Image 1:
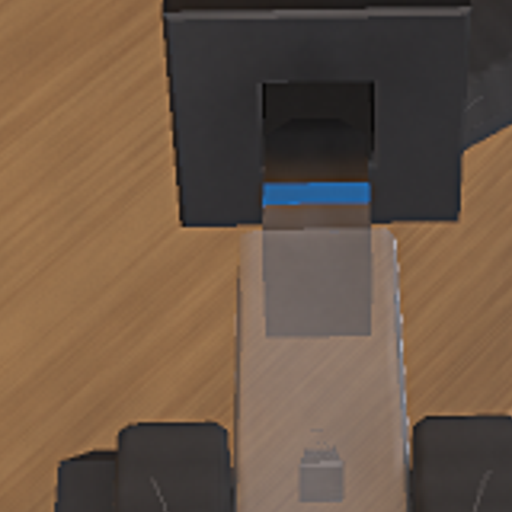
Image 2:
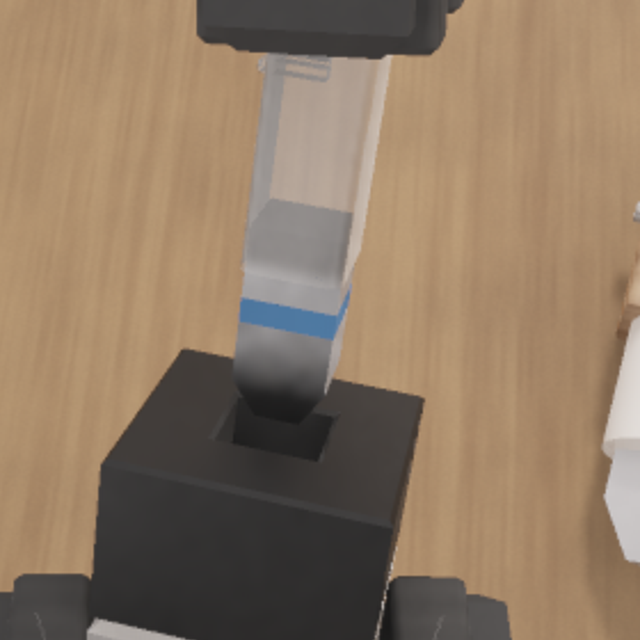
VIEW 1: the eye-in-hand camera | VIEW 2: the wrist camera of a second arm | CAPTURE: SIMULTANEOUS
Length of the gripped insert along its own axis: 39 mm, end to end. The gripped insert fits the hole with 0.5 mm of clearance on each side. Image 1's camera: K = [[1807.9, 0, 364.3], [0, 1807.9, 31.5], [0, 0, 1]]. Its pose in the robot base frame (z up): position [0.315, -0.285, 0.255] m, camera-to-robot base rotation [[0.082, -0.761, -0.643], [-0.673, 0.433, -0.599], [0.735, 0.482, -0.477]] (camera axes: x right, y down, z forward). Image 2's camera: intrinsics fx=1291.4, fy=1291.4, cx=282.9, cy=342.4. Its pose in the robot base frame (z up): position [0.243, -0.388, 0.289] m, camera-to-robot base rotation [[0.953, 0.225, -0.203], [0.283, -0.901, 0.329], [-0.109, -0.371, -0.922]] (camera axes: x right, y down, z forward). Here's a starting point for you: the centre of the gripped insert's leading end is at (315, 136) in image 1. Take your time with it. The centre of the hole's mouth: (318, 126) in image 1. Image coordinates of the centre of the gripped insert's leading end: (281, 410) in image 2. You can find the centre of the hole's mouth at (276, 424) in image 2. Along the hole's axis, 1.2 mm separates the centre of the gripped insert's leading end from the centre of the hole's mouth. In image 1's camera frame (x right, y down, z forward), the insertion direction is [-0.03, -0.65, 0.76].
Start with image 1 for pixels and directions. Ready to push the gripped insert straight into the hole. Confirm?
Yes. It's lined up and straight, so slide it straight in.
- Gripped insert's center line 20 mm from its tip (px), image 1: (319, 349)
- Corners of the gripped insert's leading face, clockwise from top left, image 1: (290, 119), (339, 118), (339, 152), (291, 153)
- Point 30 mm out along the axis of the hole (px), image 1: (325, 463)
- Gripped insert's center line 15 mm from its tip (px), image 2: (306, 232)
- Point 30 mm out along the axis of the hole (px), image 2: (330, 46)
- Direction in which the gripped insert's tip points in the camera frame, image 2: [-0.13, 0.90, 0.41]
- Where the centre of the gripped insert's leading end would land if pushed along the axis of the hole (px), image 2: (279, 423)
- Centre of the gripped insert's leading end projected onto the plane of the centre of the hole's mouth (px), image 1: (315, 125)

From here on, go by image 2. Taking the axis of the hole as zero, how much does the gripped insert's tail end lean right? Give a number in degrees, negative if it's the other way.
0
